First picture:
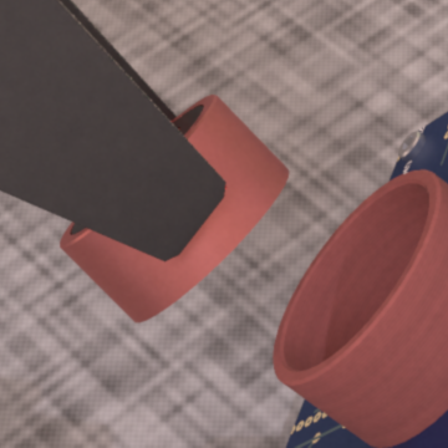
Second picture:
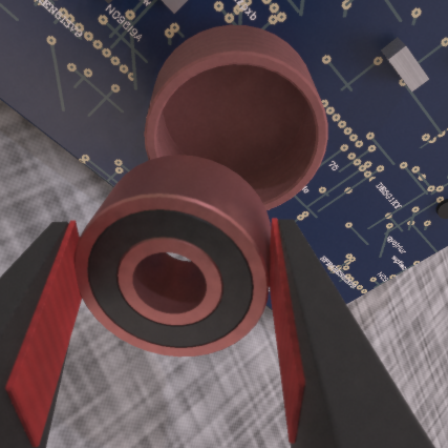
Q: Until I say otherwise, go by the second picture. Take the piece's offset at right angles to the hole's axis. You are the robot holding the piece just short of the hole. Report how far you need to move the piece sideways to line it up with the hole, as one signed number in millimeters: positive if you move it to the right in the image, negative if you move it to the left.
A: +8.1 mm

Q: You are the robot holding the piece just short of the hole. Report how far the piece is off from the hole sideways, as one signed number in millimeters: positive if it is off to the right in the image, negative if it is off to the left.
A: -8.1 mm

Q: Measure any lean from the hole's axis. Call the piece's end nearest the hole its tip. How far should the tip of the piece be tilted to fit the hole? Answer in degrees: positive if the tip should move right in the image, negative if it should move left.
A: -7°

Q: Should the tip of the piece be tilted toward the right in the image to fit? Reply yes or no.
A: no

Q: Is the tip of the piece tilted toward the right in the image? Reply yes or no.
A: yes

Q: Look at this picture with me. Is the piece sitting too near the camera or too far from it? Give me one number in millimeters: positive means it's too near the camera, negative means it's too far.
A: -8.4 mm

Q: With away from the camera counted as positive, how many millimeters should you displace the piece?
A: -8.4 mm

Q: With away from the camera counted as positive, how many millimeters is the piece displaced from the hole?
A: 8.4 mm

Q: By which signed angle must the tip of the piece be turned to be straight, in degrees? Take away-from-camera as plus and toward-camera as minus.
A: -8°

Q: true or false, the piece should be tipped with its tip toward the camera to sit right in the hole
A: true

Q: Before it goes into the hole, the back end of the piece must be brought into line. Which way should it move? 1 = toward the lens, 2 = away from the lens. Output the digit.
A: 2
